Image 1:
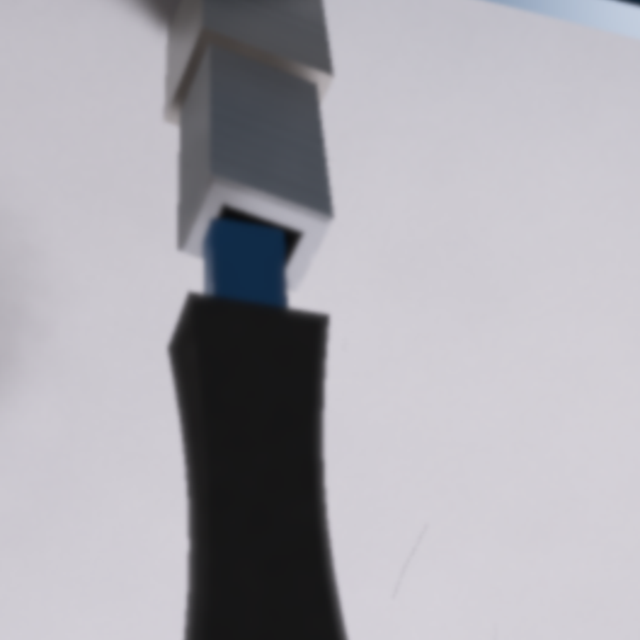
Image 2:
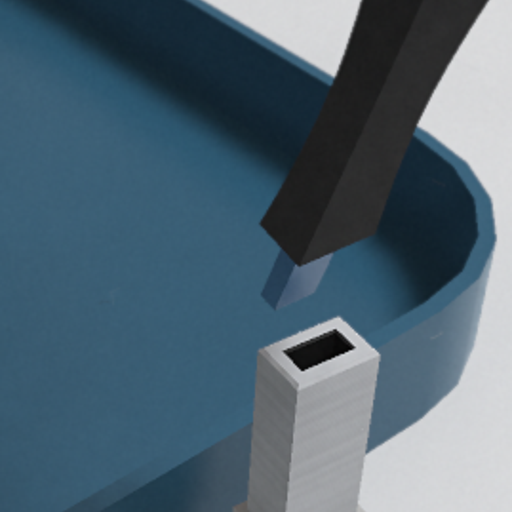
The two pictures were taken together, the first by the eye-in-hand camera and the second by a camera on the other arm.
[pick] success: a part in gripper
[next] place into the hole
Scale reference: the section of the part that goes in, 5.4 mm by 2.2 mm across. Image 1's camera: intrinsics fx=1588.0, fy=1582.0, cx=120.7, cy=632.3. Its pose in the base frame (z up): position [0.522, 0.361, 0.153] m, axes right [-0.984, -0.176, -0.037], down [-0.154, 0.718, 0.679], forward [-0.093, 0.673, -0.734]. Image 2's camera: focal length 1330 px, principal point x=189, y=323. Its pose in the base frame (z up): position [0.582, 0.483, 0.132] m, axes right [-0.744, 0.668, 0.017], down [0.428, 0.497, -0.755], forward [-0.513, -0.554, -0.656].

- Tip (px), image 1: x=242, y=234
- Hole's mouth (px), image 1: x=254, y=237
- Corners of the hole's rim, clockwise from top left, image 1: x=224, y=207, x=299, y=234, x=284, y=265, x=209, y=239
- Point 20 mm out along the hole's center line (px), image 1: x=262, y=384
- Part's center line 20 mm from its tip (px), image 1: x=253, y=453
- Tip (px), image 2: x=287, y=294
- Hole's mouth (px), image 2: x=319, y=349
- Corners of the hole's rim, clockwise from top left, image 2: x=285, y=351, x=335, y=330, x=352, y=347, x=302, y=369
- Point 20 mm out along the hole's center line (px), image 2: x=337, y=184
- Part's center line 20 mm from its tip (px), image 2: x=357, y=144
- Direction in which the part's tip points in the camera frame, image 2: [-0.25, 0.63, 0.74]
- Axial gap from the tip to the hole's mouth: 6.1 mm
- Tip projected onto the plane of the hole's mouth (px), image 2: x=283, y=341
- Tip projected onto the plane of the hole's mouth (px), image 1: x=241, y=194

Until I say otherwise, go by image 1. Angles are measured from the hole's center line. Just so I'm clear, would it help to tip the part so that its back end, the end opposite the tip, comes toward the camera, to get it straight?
Yes

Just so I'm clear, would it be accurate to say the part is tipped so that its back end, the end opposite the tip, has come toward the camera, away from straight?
No

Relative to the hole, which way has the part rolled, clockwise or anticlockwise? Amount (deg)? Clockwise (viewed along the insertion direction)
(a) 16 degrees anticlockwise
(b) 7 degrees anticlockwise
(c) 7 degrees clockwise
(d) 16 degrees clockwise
b

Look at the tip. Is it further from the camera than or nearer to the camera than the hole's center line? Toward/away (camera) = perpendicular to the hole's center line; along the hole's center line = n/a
Nearer

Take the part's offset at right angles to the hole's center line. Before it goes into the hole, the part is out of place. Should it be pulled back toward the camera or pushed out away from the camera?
Pushed out

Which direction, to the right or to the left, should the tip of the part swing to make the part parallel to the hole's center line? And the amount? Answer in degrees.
0 degrees
